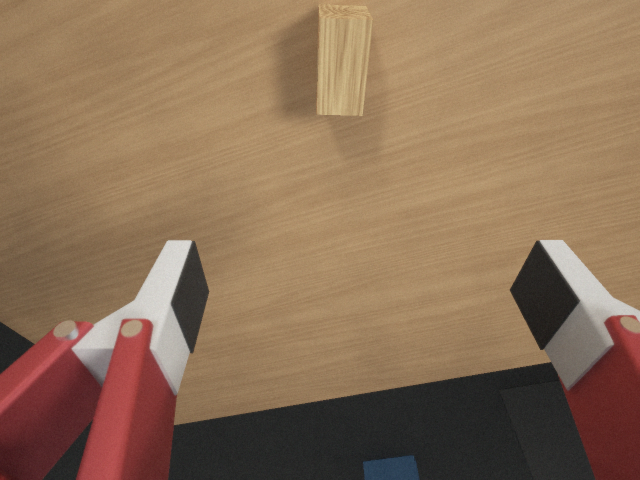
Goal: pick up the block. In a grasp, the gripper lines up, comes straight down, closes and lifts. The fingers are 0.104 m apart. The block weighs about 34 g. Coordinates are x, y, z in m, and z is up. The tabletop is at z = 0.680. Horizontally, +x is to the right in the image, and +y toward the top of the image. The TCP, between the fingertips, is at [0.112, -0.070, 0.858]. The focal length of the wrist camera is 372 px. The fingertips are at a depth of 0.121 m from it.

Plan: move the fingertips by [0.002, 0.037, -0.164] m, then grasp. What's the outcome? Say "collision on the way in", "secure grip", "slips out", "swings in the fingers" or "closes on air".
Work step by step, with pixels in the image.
Open fingertips: [252, 20] and [429, 22]
Their height above the table: 0.015 m
Way in: clear.
The fingers overlap it by 0.022 m from their tips.
Width at the pads: 0.028 m
Once gripped, the pads press on it head-on.
Weight: about 34 g
Center of mass: [340, 61], 0.021 m horizontally from the middle of where it's gripped
The pads can hold that.
Answer: secure grip

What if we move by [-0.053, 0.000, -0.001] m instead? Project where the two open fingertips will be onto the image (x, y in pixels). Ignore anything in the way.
[40, 266] and [361, 265]

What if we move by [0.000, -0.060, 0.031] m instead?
[219, 441] and [498, 437]
